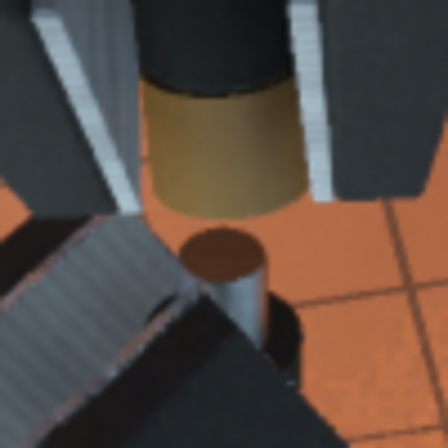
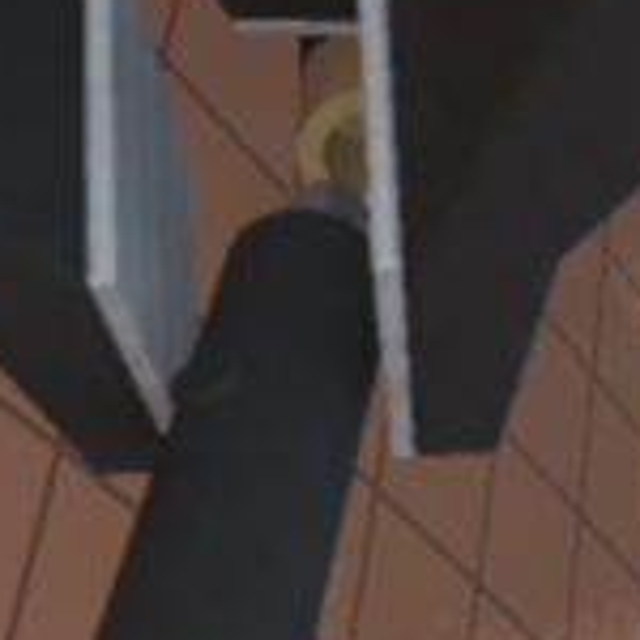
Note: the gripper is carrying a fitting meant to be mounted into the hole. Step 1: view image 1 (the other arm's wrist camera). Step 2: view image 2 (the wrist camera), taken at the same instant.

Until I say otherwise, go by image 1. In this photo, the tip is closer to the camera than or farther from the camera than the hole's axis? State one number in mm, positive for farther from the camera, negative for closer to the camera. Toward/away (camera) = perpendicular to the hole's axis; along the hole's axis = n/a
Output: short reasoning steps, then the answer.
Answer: Image 1: tip at [222, 254], hole at [233, 179]
Image 2: tip at [328, 215], hole at [372, 154]
Let g be the gap along the axis, d the offset away from image 1's camera, and s the offset to the right in image 1
s ≈ -1.0 mm
In image 1 it looks 4.2 mm out along the axis: 0.88 g - 0.48 d = 4.2
In image 2 it looks -2.6 mm across the axis (right is positive): -0.92 d + 0.4 s = -2.6
Solving: g = 6.1 mm, d = 2.4 mm
=> 2.4
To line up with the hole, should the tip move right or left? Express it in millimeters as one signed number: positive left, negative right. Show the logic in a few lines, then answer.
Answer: Tip at [222, 254], hole at [233, 179]
Gap along the axis ≈ 6.2 mm
Pushed straight in, it lands at [213, 159]
Its miss has a component of 18.6 px left
Scale that way ≈ 18.19 px/mm
Offset = 18.6 / 18.19 = 1.0 mm
=> -1.0
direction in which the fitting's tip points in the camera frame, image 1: [0.03, -0.76, -0.65]
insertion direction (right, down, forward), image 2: [-0.04, -0.71, 0.71]
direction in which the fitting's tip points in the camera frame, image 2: [0.13, -0.71, 0.69]
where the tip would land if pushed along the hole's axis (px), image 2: [327, 156]
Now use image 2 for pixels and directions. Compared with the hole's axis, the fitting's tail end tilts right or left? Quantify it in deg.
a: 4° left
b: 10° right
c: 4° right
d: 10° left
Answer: d
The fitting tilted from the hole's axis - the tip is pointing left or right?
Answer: right
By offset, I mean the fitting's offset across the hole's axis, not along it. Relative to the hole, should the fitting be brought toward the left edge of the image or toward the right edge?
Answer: It should be brought toward the right edge.
